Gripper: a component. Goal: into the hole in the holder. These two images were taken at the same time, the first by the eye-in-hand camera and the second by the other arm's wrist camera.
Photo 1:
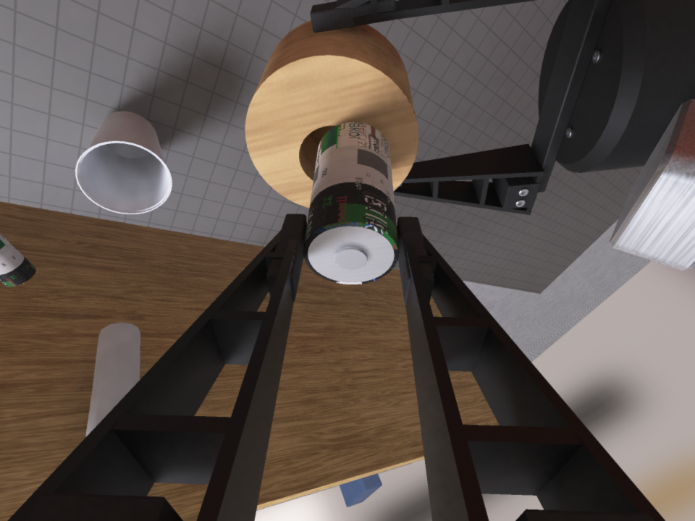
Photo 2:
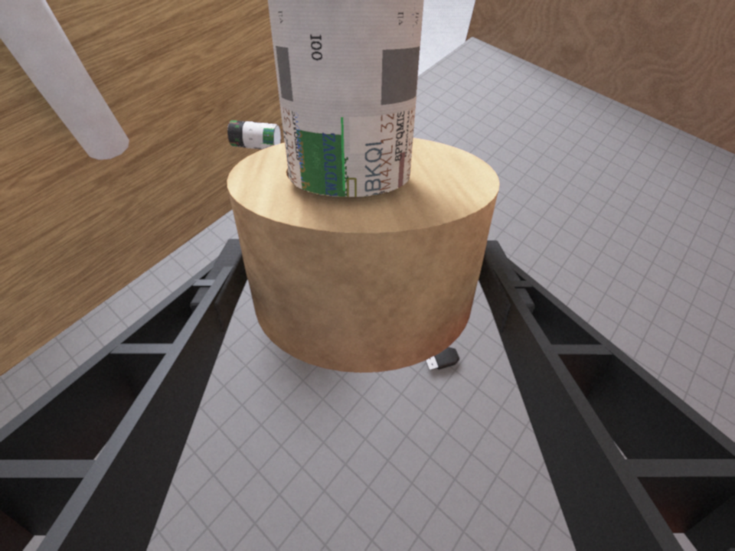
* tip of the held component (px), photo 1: (353, 155)
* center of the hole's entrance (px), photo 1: (335, 159)
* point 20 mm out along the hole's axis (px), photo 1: (332, 186)
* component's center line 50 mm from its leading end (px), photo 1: (351, 234)
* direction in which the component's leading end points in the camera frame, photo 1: [0.03, -0.77, 0.64]
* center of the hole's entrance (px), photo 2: (343, 169)
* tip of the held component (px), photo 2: (349, 173)
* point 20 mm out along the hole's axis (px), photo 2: (341, 95)
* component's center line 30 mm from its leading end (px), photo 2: (347, 44)
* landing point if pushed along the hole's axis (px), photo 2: (349, 181)
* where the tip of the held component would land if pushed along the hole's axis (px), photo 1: (353, 153)
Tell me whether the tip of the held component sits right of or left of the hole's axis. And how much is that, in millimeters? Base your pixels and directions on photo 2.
right, 2 mm
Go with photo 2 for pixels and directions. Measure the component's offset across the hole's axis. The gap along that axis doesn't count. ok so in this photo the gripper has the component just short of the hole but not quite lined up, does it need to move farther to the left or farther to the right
farther to the left
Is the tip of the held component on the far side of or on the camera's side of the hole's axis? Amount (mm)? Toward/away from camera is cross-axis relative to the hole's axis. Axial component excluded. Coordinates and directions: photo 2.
camera's side, 9 mm
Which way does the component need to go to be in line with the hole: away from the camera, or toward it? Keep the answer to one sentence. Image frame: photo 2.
It needs to go away from the camera.
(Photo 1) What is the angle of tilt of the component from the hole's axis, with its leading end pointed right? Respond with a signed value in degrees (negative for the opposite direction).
0.0
